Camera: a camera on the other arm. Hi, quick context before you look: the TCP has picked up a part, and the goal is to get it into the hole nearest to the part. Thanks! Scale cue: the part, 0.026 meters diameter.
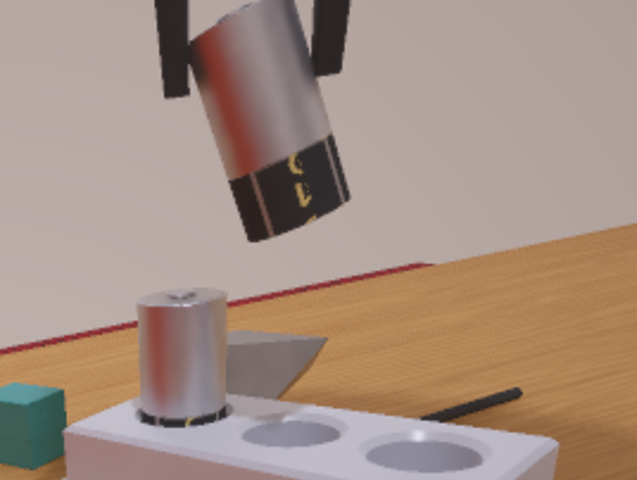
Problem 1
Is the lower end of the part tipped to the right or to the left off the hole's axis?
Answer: right
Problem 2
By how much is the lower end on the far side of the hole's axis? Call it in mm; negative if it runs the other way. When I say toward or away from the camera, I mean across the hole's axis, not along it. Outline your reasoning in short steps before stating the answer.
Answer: Lower end at [298, 221], hole at [290, 429]
Gap along the axis ≈ 54.8 mm
Pushed straight in, it lands at [290, 424]
Its miss has a component of 4.7 px further from the camera
Scale that way ≈ 1.13 px/mm
Offset = 4.7 / 1.13 = 4.2 mm
=> 4.2
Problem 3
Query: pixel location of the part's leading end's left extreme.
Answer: [248, 242]
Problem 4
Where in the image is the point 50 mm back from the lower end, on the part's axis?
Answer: [235, 17]
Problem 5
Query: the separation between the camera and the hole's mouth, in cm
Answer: 26.0 cm
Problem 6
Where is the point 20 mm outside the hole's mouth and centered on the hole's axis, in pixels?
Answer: [293, 358]
